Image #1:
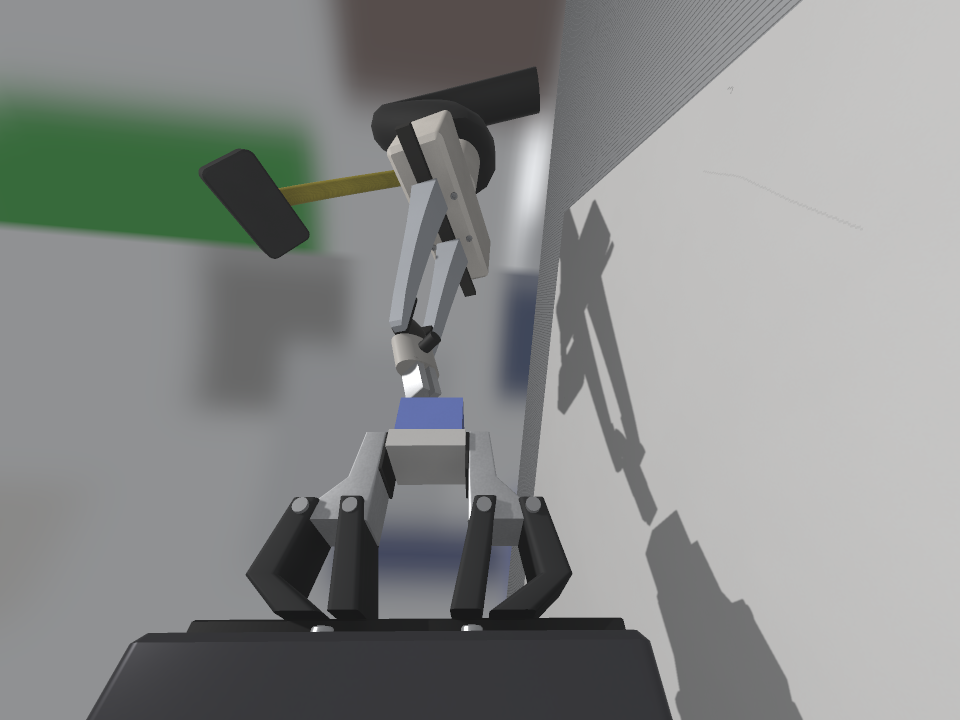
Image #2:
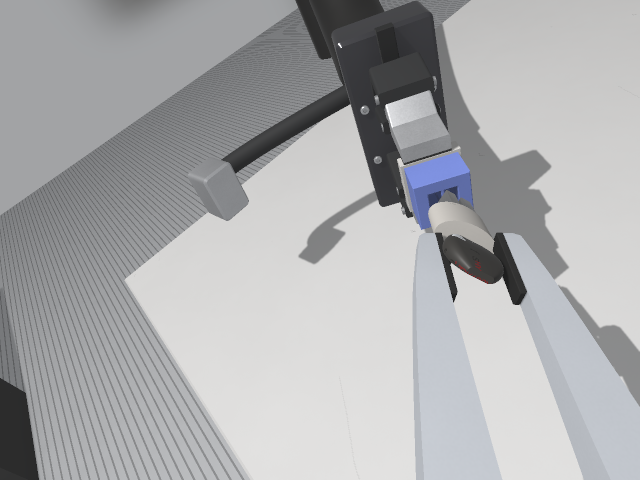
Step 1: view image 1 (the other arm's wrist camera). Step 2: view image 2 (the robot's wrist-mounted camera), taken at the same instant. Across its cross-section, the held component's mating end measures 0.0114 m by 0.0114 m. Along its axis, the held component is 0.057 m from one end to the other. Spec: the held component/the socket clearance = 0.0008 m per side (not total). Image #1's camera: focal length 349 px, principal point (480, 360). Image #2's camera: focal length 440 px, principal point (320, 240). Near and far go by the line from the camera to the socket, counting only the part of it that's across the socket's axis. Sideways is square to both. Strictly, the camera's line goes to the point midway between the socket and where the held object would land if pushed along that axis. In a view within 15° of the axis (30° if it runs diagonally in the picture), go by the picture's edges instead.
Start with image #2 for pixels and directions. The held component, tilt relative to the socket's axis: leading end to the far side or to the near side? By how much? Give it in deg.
far side, 17 degrees
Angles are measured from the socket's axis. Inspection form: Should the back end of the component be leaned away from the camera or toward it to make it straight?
The back end should be leaned 17° away from the camera.
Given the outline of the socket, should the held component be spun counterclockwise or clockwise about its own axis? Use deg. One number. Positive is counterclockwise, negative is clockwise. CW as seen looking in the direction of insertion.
43
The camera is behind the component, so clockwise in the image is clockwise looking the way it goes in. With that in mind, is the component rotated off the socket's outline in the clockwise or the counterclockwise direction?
It's rotated off in the clockwise direction.
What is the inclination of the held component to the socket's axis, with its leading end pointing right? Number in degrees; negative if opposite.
2
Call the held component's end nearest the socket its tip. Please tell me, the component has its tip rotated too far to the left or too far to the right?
Too far to the right.
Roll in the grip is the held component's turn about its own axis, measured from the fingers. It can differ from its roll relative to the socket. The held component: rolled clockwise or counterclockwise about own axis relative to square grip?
clockwise
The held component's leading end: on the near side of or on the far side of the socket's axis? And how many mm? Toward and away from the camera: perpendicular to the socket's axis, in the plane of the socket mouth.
near side, 5 mm
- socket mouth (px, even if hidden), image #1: (434, 416)
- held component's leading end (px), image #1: (424, 397)
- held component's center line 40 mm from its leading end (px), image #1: (410, 337)
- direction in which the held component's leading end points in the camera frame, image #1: [0.28, 0.72, -0.63]
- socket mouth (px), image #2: (444, 202)
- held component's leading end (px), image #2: (450, 206)
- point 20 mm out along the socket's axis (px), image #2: (458, 230)
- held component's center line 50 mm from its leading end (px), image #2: (475, 265)
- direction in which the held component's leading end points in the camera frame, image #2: [0.10, -0.45, 0.89]
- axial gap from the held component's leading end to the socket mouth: 10 mm
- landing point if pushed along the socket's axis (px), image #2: (443, 192)
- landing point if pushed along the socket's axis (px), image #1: (421, 416)
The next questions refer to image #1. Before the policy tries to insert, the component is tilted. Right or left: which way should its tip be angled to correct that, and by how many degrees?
Left, 17 degrees
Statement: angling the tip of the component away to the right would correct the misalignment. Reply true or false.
false
